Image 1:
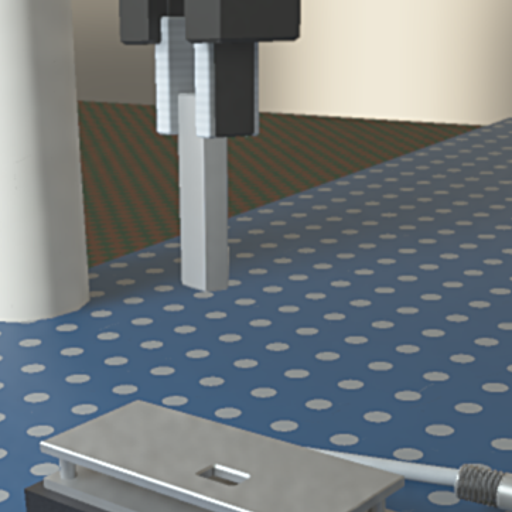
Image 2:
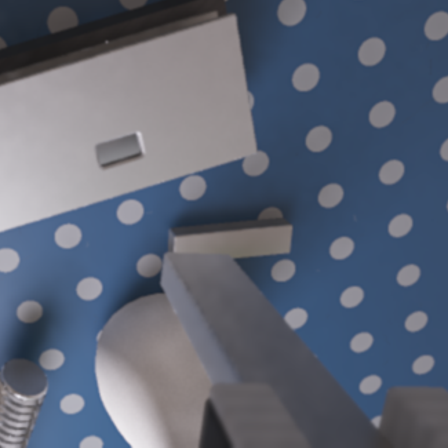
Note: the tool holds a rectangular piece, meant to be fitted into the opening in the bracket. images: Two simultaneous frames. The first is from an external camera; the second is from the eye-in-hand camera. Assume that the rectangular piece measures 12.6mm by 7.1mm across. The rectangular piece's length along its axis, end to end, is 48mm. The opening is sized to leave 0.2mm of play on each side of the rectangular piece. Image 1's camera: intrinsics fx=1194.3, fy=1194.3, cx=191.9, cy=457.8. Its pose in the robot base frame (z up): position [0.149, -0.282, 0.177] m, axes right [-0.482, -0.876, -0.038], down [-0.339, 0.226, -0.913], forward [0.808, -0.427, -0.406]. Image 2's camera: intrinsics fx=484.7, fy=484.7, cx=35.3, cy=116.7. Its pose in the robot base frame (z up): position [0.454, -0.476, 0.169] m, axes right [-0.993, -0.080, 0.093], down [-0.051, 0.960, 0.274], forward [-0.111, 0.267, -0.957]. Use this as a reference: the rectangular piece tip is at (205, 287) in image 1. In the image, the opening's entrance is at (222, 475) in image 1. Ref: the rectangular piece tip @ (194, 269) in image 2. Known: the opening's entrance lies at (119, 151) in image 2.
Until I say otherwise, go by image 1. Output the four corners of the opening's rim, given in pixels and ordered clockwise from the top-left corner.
(196, 473), (213, 464), (249, 476), (232, 485)
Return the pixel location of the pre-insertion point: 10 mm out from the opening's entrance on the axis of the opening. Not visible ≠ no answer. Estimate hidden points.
(221, 442)
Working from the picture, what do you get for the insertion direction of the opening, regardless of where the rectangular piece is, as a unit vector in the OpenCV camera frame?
[0.04, 0.91, 0.41]
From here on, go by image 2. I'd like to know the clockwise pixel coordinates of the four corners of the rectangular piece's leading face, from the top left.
(166, 253), (226, 255), (222, 284), (162, 282)
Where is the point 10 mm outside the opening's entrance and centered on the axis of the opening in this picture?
(129, 163)
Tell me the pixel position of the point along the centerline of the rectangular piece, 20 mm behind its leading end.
(241, 339)
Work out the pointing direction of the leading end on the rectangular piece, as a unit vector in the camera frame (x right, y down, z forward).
[-0.03, -0.21, 0.98]
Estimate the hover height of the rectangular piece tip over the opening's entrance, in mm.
54.8 mm
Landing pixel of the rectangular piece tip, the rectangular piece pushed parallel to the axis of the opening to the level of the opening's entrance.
(119, 163)
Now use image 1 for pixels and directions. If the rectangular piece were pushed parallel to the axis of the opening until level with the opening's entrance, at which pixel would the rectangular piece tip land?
(211, 478)
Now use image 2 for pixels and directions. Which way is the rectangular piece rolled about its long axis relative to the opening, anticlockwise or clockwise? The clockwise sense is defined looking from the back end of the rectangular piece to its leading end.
Clockwise
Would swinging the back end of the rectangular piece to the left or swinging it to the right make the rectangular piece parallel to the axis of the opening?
Right
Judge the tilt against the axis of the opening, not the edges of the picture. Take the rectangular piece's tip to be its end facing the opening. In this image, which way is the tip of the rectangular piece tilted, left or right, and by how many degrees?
Right, 4 degrees
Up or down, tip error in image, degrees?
Down 4°
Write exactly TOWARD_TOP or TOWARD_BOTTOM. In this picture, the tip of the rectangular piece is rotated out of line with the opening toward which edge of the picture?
TOWARD_BOTTOM
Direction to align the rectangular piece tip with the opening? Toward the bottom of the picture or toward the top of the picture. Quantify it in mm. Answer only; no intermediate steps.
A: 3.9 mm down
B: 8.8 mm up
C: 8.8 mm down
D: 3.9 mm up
D
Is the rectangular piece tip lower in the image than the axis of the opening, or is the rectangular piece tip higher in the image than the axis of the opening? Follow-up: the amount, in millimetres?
Lower, 3.9 mm
